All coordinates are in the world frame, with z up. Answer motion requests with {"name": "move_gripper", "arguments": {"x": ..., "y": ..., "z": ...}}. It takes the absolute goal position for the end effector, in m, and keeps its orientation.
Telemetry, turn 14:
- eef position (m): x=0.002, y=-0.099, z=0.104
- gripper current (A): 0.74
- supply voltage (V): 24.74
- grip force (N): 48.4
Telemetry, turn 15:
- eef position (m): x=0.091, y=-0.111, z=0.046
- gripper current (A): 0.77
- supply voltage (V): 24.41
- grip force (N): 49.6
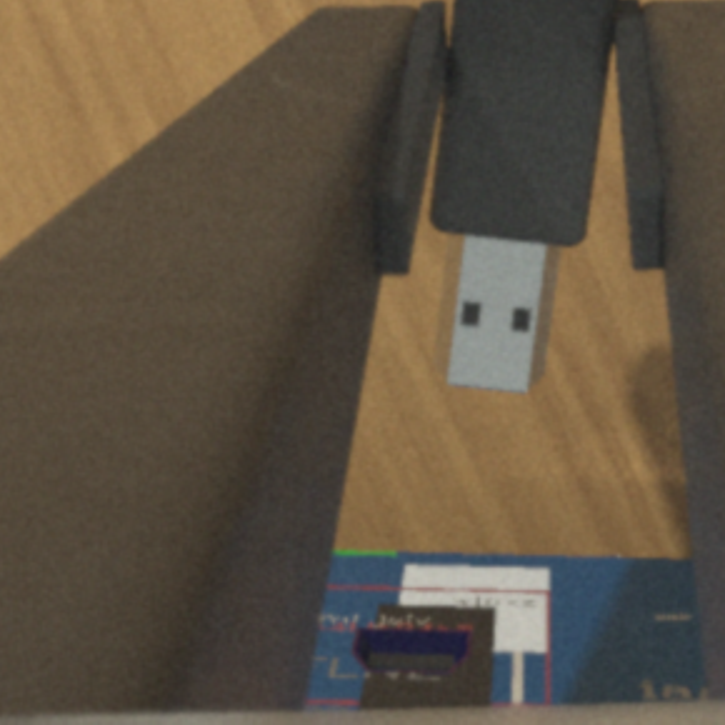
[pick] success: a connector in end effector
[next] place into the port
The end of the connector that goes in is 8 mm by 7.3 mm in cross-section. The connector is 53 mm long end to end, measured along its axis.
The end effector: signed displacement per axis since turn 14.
x=0.089, y=-0.012, z=-0.058
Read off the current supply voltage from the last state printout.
24.41 V
